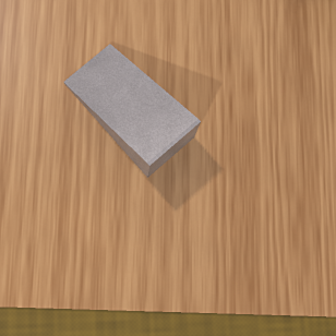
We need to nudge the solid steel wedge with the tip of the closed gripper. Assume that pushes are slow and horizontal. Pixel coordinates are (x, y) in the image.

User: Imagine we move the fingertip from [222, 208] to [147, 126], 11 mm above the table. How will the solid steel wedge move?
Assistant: It slides along with almost no turn.
